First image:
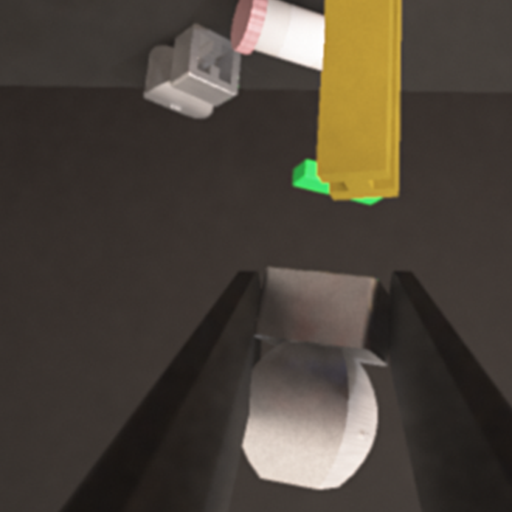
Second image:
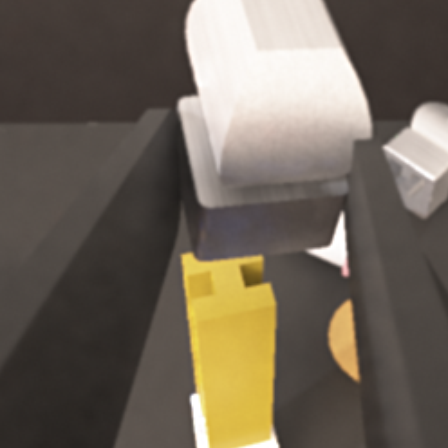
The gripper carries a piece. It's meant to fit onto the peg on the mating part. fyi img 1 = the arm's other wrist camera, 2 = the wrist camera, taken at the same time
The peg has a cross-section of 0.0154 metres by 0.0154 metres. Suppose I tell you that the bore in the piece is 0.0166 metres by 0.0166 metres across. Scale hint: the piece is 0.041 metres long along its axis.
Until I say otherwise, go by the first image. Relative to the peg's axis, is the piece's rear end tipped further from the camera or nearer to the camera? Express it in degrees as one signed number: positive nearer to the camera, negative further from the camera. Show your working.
If it were straight, the piece would be seen about 76° from end-on
It's seen about 78° from end-on
Its rear end leans 78 - 76 = 2° further from the camera, so its leading end points nearer to the camera
Final answer: -2
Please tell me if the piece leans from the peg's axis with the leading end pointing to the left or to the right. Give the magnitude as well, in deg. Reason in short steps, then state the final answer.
Leading end at (333, 285)
30 mm back along its center line: (310, 426)
If it were straight, that would be at (327, 428)
The difference has a component of 17.2 px to the left
At about 4.87 px/mm, that's 17.2 / 4.87 = 3.5 mm
Its rear end leans asin(3.5 / 30) = 7° that way, so its leading end points to the right
Final answer: right, 7 degrees
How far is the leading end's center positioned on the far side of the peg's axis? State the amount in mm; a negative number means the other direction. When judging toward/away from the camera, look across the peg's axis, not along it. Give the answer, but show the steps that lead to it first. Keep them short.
The first image: leading end at (333, 285), peg at (358, 185)
The second image: leading end at (251, 200), peg at (227, 279)
Let g be the gap along the axis, d the offset away from the first image's camera, and s the offset to the right in the first image
s ≈ -4.6 mm
In the first image it looks 21.8 mm out along the axis: 0.93 g + 0.38 d + 0.01 s = 21.8
In the second image it looks 13.4 mm out along the axis: 0.54 g + 0.84 d + 0.07 s = 13.4
Solving: g = 22.8 mm, d = 1.7 mm
Final answer: 1.7
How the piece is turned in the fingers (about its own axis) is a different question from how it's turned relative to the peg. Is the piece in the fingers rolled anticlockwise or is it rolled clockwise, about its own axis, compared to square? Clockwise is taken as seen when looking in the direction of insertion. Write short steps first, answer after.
Across its leading end, its midline runs from (281, 280) to (388, 291)
Square in the fingers, that would run from (278, 277) to (388, 294)
So it's rolled about 15° anticlockwise
Final answer: anticlockwise
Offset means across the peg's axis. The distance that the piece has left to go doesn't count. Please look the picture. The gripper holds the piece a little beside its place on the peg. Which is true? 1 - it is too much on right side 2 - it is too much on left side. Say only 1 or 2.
2
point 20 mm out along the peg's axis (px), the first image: (355, 271)
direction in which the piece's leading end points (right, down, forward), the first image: [0.16, -0.95, 0.26]
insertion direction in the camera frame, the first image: [0.05, -0.96, 0.29]
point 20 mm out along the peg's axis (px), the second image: (225, 216)
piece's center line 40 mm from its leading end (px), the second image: (284, 18)
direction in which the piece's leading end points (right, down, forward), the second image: [-0.16, 0.71, 0.69]
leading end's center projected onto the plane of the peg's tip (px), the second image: (251, 273)
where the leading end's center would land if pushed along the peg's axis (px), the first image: (337, 187)
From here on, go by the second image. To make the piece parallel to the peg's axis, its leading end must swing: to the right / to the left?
right
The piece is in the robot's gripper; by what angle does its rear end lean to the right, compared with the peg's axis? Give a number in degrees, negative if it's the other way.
7
